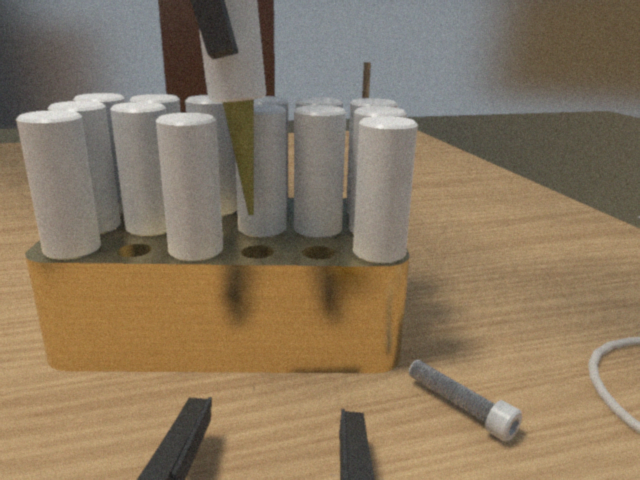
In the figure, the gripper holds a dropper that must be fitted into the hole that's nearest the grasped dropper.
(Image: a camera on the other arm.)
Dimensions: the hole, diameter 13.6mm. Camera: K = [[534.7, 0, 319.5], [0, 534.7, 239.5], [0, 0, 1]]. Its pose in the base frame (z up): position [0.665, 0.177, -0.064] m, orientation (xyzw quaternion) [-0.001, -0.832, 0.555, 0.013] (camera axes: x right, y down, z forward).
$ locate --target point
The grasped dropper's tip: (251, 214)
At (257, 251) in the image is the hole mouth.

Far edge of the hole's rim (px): (257, 245)
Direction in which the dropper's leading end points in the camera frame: [0.07, 0.94, 0.34]
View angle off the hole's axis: 66 deg
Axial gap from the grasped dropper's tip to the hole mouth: 14 mm
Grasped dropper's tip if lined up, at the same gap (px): (256, 219)
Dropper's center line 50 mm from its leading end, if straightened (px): (247, 87)
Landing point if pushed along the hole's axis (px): (252, 246)

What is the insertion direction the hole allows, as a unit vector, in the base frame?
[0.00, 0.00, -1.00]

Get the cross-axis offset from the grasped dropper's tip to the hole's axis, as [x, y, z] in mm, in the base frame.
[-2.7, 5.2, 0.0]

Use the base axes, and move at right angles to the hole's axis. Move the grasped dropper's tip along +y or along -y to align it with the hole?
+y

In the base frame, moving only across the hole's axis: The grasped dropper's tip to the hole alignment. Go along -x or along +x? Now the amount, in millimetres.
-x, 3 mm

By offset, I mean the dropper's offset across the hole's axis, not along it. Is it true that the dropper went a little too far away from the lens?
Yes

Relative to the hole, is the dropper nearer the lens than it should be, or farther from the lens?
Farther

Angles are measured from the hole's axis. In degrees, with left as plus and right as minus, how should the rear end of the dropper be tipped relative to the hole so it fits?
-5°

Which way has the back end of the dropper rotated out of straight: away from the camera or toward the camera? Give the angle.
Away from the camera, 3°
